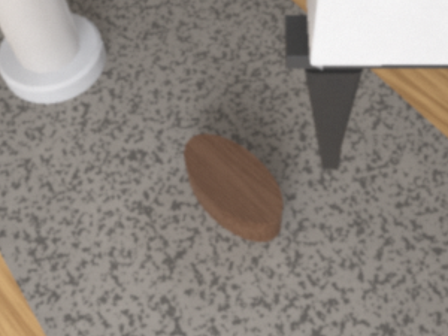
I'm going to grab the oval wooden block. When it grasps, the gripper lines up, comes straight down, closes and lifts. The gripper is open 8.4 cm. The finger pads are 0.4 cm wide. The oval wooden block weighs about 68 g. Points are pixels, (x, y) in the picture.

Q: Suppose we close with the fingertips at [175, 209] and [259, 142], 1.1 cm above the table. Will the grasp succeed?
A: Yes.
